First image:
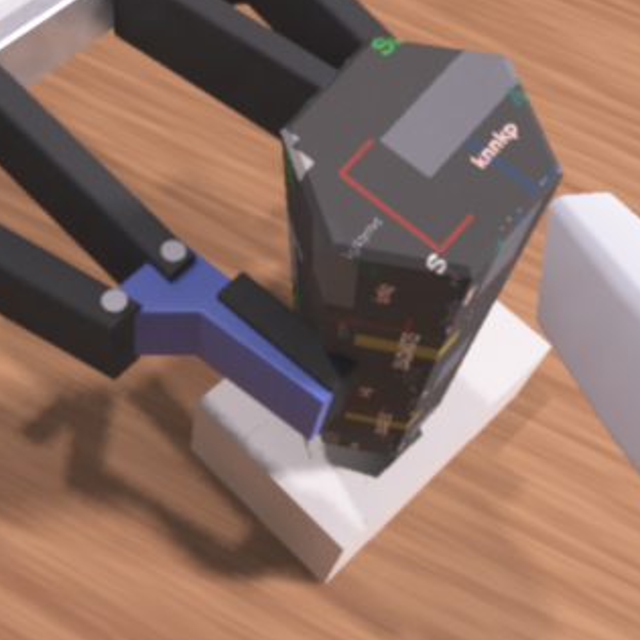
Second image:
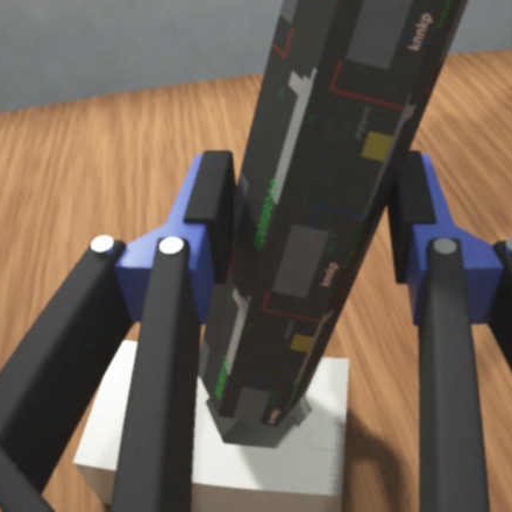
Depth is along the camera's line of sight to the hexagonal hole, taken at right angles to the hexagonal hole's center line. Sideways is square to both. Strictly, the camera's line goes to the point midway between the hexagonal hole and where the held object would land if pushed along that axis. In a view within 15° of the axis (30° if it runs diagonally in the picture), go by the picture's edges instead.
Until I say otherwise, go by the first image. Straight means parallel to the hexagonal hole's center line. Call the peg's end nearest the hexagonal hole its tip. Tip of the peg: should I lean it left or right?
Left.

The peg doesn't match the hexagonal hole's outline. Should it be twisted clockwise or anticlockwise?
clockwise

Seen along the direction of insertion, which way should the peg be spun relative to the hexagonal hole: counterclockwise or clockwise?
It should be spun clockwise.

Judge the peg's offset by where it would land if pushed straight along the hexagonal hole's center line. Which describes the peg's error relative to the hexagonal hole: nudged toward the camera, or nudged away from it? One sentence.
It's nudged away from the camera.

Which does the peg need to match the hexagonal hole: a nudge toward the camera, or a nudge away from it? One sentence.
It needs a nudge toward the camera.

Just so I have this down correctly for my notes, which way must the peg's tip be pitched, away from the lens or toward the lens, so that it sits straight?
Toward

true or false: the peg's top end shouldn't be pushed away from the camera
false
